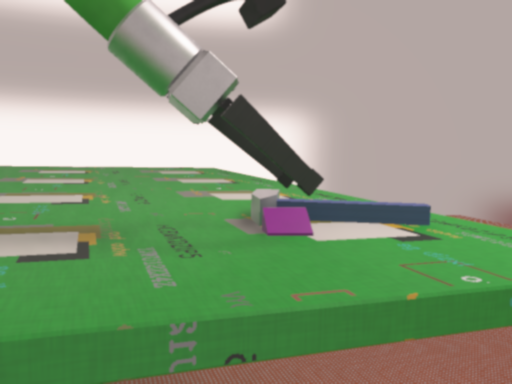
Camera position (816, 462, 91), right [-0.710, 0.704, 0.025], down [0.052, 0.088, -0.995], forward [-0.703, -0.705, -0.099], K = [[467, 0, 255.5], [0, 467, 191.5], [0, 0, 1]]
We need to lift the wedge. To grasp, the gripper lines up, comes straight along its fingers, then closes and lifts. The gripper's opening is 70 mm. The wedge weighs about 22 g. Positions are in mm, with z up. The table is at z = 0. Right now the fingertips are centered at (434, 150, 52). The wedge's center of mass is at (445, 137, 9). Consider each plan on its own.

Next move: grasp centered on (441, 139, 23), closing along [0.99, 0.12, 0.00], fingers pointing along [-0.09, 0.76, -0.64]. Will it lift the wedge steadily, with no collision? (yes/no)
no

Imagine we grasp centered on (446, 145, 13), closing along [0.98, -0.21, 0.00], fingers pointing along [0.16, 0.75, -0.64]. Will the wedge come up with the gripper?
Yes.

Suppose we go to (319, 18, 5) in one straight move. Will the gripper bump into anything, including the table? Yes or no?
Yes

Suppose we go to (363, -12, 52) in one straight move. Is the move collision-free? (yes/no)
yes

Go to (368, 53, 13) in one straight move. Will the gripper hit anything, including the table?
Yes
